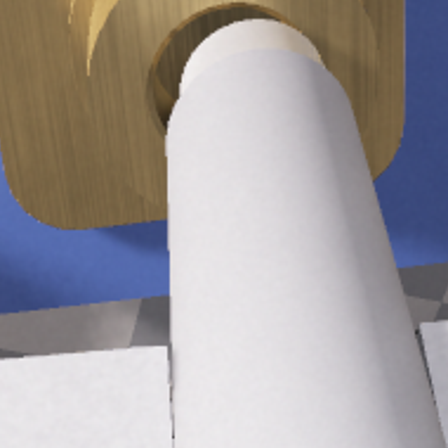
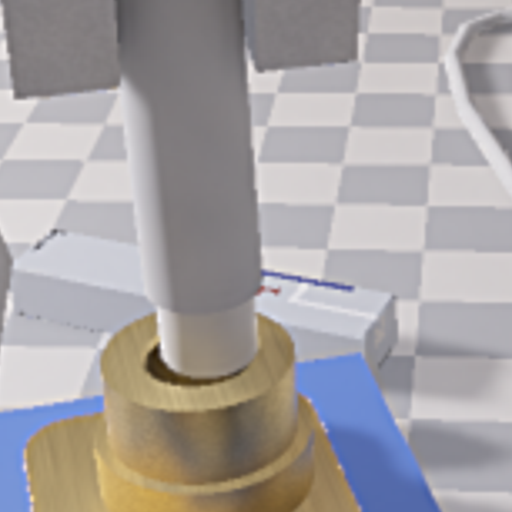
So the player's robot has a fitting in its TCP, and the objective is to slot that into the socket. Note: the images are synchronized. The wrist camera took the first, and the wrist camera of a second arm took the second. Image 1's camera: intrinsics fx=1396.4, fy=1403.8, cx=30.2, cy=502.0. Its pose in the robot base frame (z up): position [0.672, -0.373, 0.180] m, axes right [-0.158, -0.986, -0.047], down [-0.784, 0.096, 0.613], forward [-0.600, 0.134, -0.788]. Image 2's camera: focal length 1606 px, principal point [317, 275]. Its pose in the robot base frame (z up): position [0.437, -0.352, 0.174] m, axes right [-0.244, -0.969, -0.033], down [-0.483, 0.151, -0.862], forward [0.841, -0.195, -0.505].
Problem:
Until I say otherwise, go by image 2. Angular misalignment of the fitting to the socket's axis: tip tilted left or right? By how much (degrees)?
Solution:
1° right
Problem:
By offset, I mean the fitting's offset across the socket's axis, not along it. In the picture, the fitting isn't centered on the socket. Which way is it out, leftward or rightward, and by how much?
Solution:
Rightward, 2 mm
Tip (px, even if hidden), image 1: [252, 88]
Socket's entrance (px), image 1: [231, 88]
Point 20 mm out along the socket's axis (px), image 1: [248, 183]
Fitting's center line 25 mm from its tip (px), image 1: [271, 215]
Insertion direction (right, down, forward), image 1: [0.05, -0.61, 0.79]
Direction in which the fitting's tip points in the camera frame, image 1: [0.07, -0.62, 0.78]
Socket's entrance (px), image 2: [197, 354]
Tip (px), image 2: [210, 351]
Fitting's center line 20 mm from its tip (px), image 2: [198, 225]
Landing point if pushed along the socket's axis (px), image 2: [210, 353]
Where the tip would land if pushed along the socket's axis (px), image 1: [252, 87]
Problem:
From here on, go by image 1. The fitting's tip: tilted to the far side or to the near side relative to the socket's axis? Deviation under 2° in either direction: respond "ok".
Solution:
ok
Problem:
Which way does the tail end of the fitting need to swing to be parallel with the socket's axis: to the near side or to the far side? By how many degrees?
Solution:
0°
